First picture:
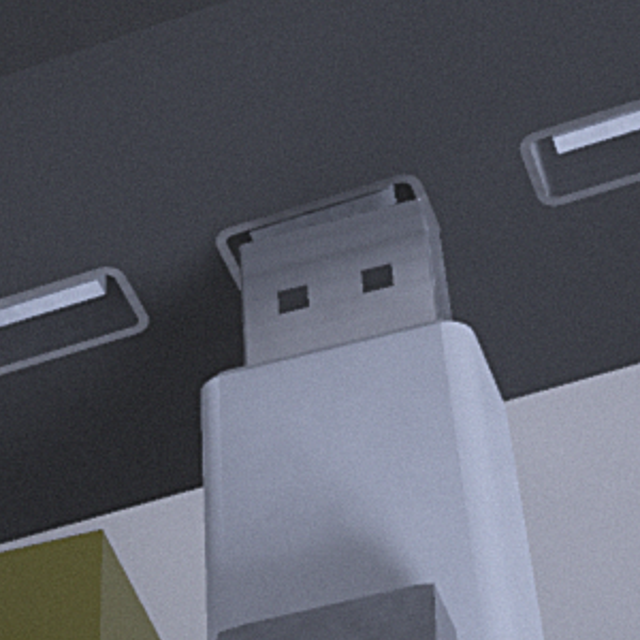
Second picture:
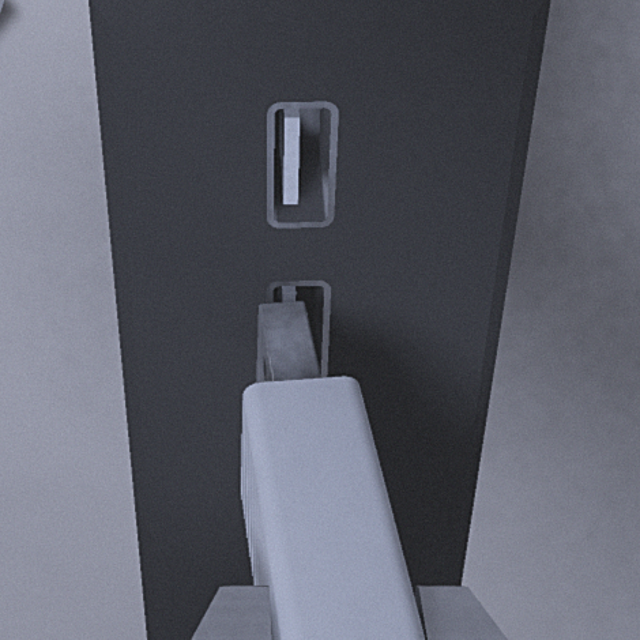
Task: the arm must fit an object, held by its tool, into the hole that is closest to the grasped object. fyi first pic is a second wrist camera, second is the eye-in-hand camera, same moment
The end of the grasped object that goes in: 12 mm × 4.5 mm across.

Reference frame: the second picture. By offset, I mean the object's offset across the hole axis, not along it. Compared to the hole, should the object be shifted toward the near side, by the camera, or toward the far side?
Toward the far side, 1.3 mm.
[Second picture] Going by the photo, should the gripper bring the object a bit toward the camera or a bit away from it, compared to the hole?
A bit away from the camera, 1.3 mm.
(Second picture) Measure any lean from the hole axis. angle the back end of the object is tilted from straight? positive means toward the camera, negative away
-3°
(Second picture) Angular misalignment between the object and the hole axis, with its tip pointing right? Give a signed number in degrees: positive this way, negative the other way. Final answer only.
-5
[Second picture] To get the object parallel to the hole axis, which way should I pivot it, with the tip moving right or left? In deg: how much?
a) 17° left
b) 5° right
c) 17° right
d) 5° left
b
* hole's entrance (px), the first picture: [328, 236]
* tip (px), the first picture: [339, 241]
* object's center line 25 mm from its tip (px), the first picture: [372, 589]
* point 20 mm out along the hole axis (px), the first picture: [355, 470]
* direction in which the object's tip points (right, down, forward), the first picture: [-0.02, -0.69, 0.72]
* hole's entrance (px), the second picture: [297, 333]
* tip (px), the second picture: [279, 345]
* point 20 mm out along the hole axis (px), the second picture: [309, 481]
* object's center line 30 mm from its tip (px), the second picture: [330, 604]
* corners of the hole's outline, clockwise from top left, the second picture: [273, 286], [324, 285], [320, 378], [272, 378]
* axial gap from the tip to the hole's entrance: 0.0032 m
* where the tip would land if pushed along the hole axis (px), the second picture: [278, 324]
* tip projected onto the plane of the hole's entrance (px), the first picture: [335, 208]
